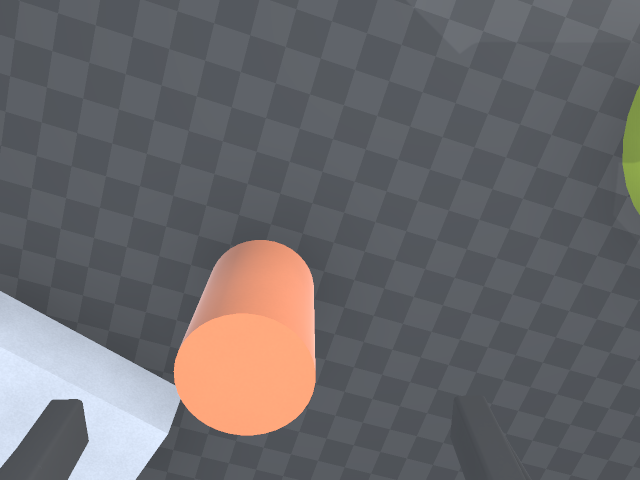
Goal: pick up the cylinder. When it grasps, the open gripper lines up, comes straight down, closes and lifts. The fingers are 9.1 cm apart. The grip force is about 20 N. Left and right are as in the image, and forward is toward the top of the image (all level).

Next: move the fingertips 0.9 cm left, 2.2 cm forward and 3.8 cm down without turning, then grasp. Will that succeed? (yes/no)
no

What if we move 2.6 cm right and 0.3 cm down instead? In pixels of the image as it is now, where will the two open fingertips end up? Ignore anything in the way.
(194, 413) and (551, 409)

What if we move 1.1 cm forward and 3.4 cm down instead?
(123, 317) and (427, 315)

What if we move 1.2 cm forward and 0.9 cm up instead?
(63, 400) and (465, 397)

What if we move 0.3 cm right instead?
(98, 420) and (463, 417)

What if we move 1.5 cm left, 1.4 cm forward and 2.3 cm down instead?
(57, 328) and (384, 326)

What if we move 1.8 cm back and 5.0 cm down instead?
(148, 372) and (412, 370)
